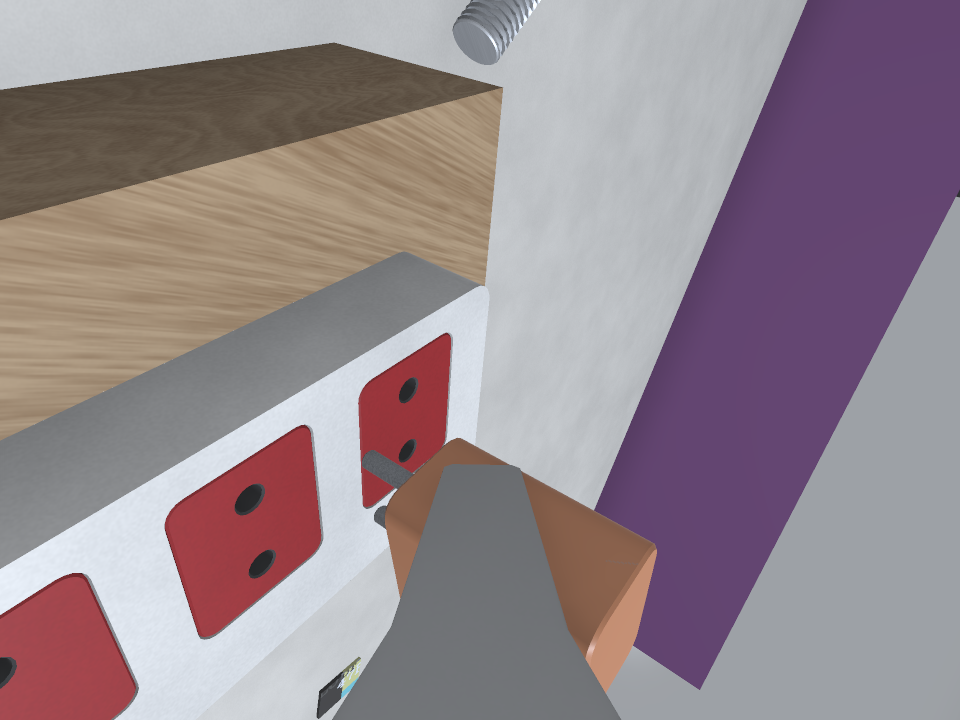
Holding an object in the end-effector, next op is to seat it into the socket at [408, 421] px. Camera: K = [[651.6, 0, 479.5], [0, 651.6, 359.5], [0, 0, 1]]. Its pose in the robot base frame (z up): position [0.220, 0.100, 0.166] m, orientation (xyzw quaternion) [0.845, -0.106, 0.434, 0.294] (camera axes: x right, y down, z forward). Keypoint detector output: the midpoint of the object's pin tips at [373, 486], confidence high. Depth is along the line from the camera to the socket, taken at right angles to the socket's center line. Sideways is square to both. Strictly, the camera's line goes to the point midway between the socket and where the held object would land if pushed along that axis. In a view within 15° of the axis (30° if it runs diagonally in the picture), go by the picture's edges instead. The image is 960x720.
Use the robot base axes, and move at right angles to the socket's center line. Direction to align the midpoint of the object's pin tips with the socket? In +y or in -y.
+y
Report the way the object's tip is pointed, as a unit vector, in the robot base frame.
[0.01, -0.05, -1.00]
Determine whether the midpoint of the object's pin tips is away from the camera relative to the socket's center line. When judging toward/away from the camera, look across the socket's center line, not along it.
no
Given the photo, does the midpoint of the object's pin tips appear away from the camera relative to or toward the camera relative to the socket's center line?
toward
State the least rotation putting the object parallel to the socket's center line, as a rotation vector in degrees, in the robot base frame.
[3, 0, 0]
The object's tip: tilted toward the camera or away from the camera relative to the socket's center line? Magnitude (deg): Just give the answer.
2 degrees away
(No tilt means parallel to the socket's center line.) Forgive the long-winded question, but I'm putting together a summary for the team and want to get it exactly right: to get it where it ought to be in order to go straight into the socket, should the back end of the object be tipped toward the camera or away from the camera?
Away
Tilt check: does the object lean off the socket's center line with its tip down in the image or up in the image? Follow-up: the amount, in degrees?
1 degree down
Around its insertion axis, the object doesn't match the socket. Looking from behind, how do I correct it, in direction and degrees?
Clockwise by 7°
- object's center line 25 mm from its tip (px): [460, 542]
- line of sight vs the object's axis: 58 degrees
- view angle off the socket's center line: 60 degrees
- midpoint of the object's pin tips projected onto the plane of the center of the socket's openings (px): [363, 479]
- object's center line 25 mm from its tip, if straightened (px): [460, 545]
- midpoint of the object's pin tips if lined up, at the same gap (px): [418, 427]
